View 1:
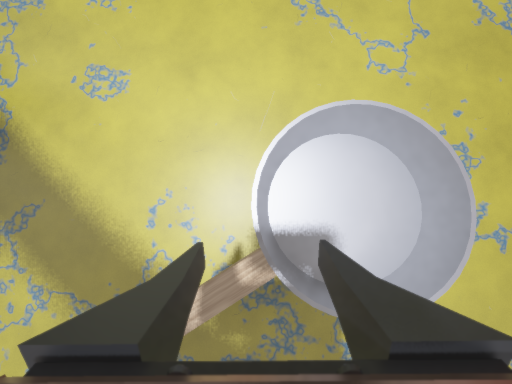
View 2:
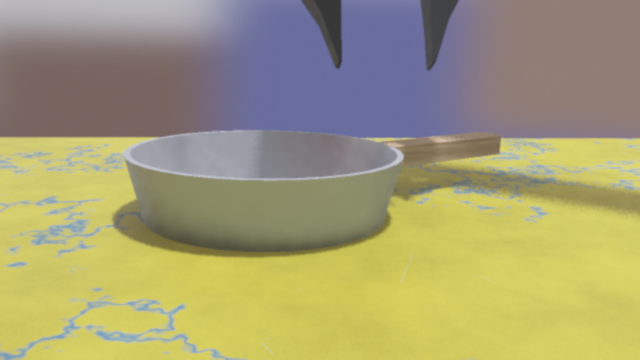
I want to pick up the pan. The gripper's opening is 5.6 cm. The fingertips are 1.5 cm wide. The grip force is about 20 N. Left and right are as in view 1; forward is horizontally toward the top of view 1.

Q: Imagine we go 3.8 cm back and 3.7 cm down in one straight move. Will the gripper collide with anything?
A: No
